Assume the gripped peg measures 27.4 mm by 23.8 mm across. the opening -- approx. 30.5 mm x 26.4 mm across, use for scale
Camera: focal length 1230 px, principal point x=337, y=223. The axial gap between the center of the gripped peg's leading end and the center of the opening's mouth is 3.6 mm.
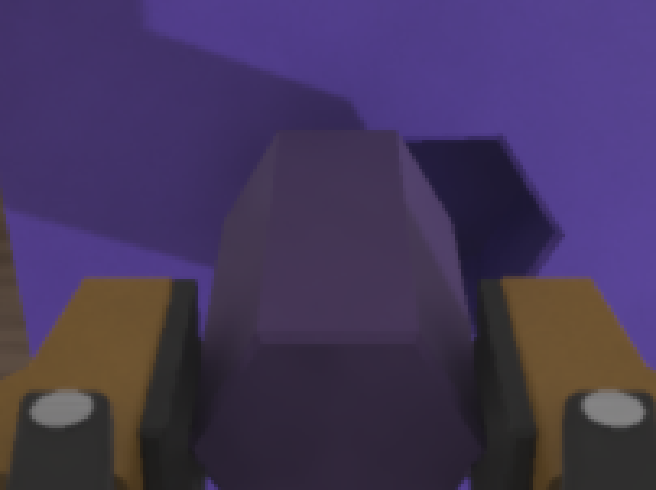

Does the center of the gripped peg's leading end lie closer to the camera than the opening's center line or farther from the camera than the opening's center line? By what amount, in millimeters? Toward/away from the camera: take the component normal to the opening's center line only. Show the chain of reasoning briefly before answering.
Tip at x=337, y=218, opening at x=434, y=239
Gap along the axis ≈ 3.6 mm
Pushed straight in, it lands at x=337, y=205
Its miss has a component of 42.0 px closer to the camera
Scale that way ≈ 7.15 px/mm
Offset = 42.0 / 7.15 = 5.9 mm
Final answer: 5.9 mm closer
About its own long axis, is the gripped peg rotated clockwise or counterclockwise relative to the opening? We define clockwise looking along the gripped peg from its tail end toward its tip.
Clockwise
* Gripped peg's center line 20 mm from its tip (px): x=337, y=302
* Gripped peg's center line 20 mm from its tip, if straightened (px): x=337, y=302
